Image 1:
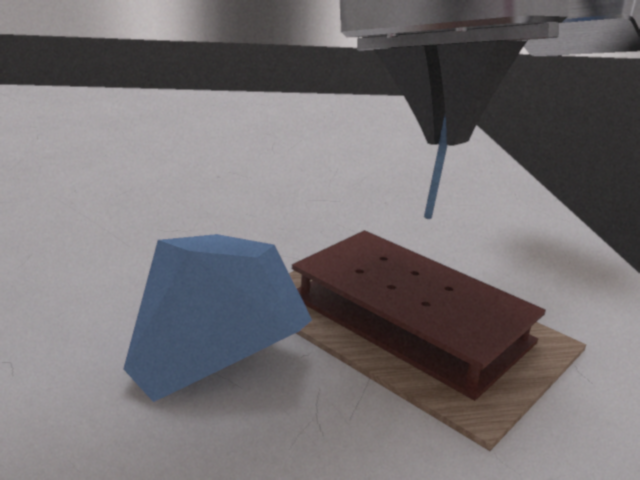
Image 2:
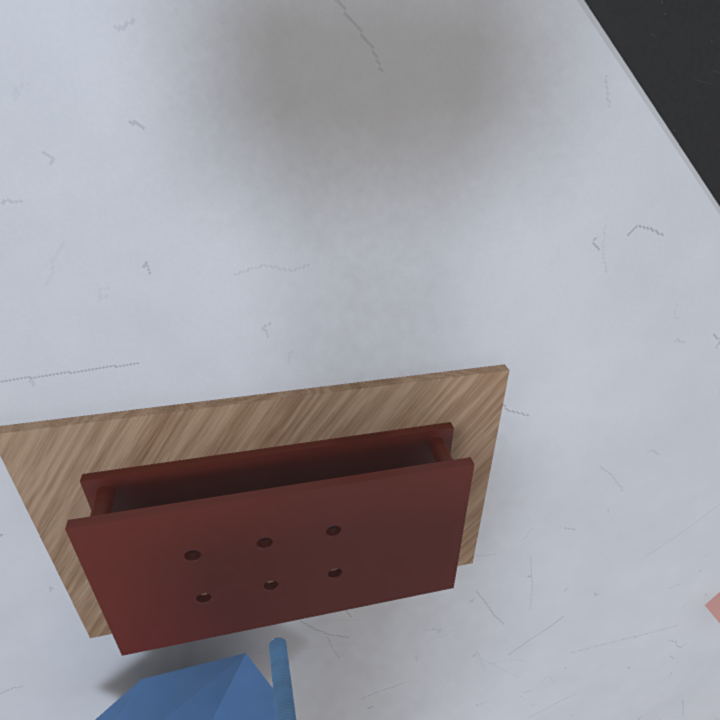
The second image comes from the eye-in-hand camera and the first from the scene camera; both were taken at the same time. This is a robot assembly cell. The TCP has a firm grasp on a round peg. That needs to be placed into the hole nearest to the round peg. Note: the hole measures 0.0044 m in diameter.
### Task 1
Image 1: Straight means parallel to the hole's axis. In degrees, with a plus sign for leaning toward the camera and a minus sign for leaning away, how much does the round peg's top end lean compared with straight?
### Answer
-2°
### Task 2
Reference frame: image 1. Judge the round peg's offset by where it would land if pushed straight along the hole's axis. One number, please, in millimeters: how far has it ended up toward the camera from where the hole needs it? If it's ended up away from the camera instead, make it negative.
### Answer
-1 mm
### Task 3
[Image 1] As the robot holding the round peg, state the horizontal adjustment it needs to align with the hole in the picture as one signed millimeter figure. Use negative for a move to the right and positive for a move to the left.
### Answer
+2 mm
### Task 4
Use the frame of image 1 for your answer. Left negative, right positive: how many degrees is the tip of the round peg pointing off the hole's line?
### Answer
-3°
